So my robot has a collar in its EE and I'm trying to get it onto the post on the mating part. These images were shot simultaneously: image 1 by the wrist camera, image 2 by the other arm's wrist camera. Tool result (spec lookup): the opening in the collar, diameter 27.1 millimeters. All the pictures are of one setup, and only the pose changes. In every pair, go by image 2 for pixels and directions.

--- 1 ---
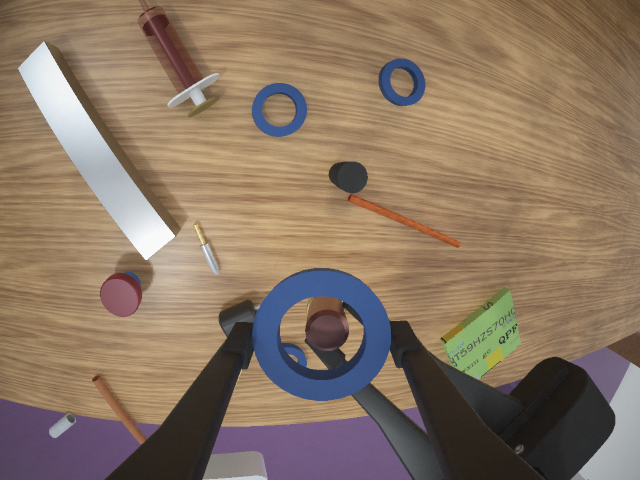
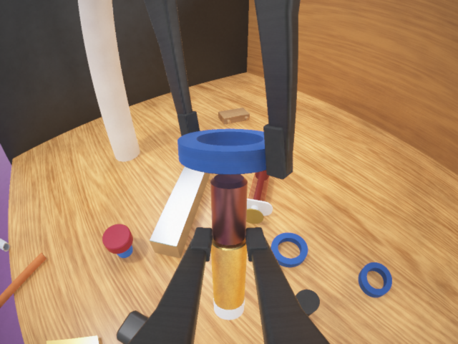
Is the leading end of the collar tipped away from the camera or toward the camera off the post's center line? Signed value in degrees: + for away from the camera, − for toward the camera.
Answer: 0

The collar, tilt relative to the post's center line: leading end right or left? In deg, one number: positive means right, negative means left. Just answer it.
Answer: 0

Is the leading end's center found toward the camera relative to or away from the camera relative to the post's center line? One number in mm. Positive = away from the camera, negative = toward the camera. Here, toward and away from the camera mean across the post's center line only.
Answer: 3.2

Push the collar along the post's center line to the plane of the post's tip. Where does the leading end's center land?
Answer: [229, 174]

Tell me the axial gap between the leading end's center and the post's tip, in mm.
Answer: 8.0 mm

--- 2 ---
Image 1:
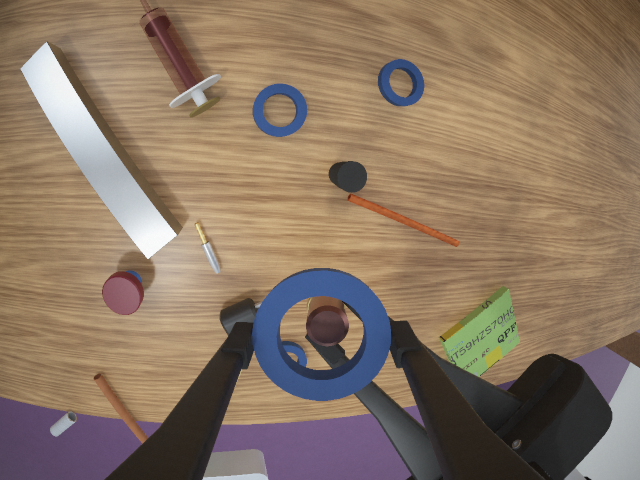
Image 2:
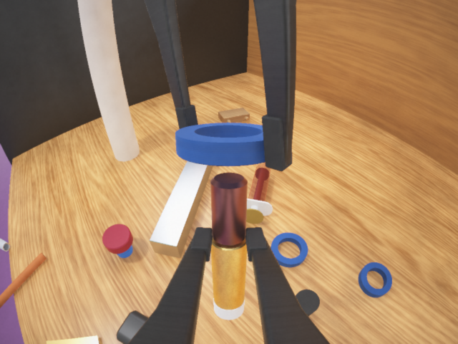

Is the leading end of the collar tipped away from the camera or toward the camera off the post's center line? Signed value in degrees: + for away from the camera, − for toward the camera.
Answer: 0

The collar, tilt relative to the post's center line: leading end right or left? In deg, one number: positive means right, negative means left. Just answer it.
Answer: 0

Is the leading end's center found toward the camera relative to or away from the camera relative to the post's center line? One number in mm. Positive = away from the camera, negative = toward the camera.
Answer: 2.7

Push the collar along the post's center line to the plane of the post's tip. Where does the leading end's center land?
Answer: [228, 175]

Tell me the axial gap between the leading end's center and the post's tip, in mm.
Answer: 11.1 mm
